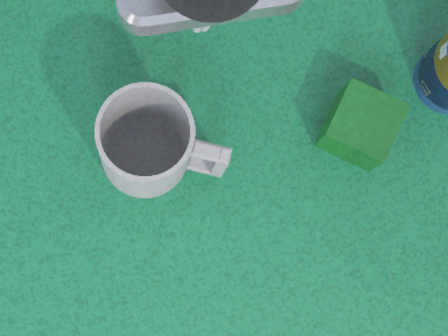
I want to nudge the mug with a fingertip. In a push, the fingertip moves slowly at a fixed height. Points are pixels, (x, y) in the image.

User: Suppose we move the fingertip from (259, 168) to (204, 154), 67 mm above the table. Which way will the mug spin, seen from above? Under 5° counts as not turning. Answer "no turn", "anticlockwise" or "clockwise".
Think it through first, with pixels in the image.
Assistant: In the image, it goes mostly left.
The center of mass is at (153, 147). Projected to the push's height, it's at (153, 142).
The push's line passes through the center of mass.
Pushing left, through the center of mass, slides it with almost no turn.
Answer: no turn
